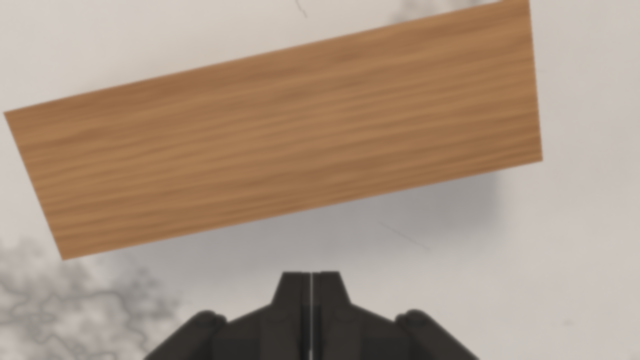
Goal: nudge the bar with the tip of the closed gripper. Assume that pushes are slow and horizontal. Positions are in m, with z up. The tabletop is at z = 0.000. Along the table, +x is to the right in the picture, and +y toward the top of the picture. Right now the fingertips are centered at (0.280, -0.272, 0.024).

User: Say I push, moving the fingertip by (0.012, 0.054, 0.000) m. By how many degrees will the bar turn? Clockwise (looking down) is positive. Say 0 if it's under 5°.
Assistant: -27
